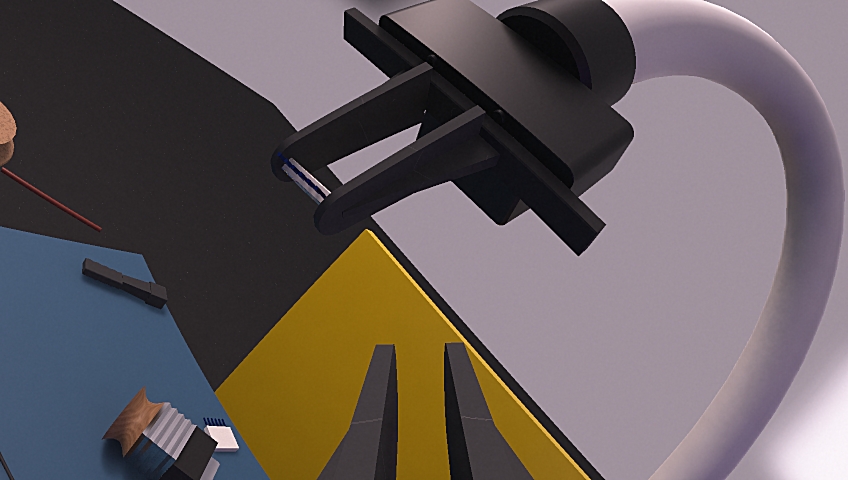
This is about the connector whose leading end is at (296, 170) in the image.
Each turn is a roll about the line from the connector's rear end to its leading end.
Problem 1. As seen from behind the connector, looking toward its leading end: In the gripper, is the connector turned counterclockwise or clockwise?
clockwise
